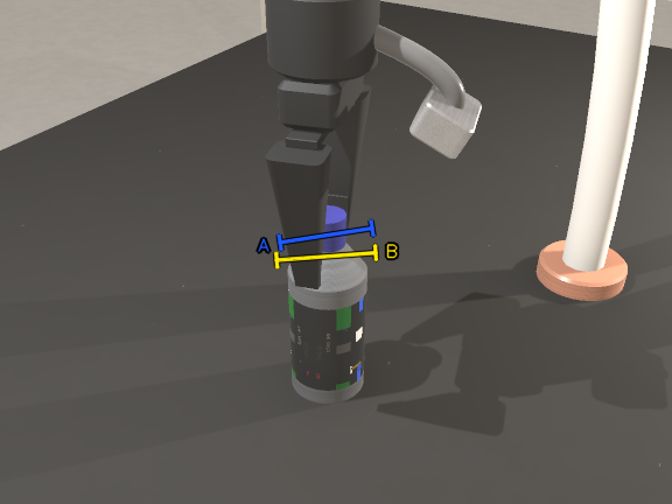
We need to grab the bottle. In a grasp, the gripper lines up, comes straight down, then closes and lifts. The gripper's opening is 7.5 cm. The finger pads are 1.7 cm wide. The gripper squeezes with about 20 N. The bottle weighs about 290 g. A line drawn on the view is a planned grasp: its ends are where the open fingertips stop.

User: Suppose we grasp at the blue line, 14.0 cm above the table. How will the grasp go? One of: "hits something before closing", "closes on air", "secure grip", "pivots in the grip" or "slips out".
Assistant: secure grip
